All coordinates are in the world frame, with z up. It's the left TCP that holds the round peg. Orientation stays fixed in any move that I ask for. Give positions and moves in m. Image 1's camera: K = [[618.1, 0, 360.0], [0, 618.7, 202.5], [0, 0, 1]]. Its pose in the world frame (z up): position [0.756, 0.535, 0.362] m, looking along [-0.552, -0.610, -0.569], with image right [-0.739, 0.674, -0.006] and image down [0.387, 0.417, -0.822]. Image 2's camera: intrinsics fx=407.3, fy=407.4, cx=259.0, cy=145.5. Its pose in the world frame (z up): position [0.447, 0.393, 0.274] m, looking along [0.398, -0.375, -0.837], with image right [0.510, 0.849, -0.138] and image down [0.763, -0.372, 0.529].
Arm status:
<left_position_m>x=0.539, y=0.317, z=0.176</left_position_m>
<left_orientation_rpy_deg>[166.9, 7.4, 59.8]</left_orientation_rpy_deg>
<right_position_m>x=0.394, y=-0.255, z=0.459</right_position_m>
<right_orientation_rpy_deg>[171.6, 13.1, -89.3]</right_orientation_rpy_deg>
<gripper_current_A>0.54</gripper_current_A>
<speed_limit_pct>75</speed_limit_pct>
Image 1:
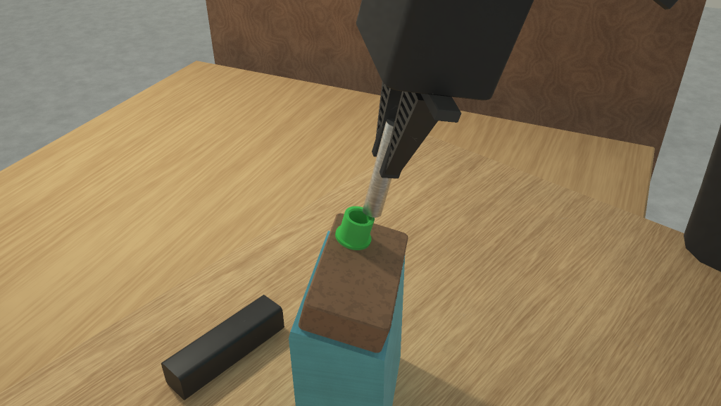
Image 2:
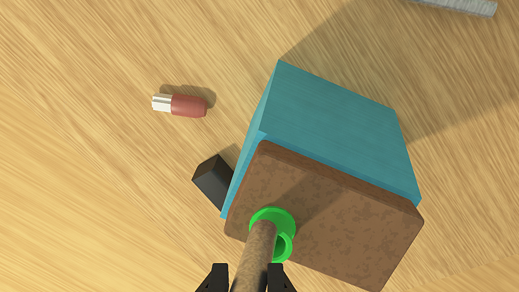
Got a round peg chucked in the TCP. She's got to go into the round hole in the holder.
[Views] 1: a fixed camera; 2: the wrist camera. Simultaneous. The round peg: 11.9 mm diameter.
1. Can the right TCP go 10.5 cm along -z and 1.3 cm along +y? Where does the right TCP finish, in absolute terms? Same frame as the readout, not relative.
x=0.394, y=-0.242, z=0.354
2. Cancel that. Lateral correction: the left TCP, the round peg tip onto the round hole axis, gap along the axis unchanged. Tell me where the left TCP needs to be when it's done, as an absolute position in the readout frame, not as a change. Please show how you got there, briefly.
Now at x=0.539, y=0.317, z=0.176
Move by x=0.009, y=-0.001, z=0.002
x: 0.539 + 0.009 = 0.548
y: 0.317 - 0.001 = 0.316
z: 0.176 + 0.002 = 0.178
So: x=0.548, y=0.316, z=0.178
